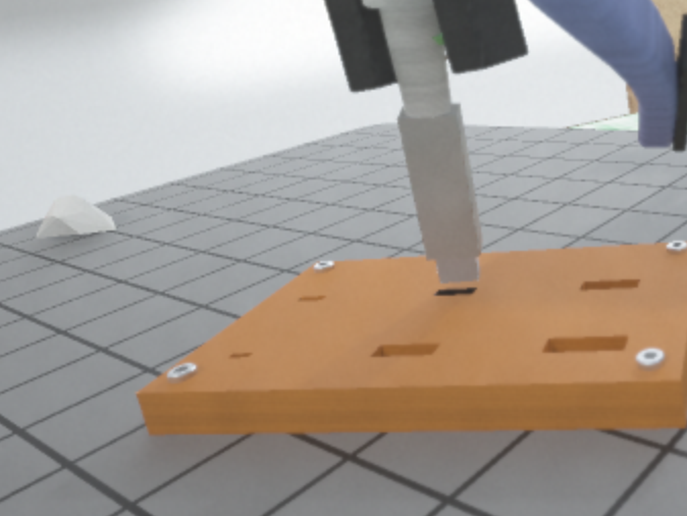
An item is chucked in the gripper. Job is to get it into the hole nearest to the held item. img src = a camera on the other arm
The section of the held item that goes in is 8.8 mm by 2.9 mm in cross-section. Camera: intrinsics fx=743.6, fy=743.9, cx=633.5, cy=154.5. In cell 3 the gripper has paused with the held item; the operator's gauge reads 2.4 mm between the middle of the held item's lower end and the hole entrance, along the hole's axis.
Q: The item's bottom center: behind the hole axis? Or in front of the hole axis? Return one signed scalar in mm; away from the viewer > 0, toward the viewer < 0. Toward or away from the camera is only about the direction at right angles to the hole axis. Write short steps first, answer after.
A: Bottom at (460, 278), hole at (455, 291)
Gap along the axis ≈ 2.4 mm
Pushed straight in, it lands at (462, 288)
Its miss has a component of 2.2 px away from the viewer
Scale that way ≈ 1.7 px/mm
Offset = 2.2 / 1.7 = 1.3 mm
Final answer: 1.3
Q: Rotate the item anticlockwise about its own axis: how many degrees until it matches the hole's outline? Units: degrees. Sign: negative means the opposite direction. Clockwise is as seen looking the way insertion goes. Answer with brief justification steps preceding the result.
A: Across its bottom, its midline runs from (441, 279) to (479, 276)
Matched to the hole, that would run from (442, 277) to (478, 279)
So it's rolled about 12° anticlockwise
Final answer: -12
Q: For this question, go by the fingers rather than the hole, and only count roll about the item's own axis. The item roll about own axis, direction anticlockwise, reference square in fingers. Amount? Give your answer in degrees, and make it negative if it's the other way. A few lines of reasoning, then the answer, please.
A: Across its bottom, its midline runs from (441, 279) to (479, 276)
Square in the fingers, that would run from (444, 274) to (476, 281)
So it's rolled about 24° anticlockwise
Final answer: 24
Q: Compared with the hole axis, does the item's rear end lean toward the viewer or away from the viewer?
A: toward
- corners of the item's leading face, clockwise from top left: (442, 275), (479, 272), (478, 280), (440, 283)
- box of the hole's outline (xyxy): [433, 287, 477, 295]
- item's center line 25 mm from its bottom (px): (442, 182)
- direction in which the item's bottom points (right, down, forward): [0.04, 0.88, 0.48]
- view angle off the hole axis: 68 degrees
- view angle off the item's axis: 54 degrees
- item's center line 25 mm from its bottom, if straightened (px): (440, 171)
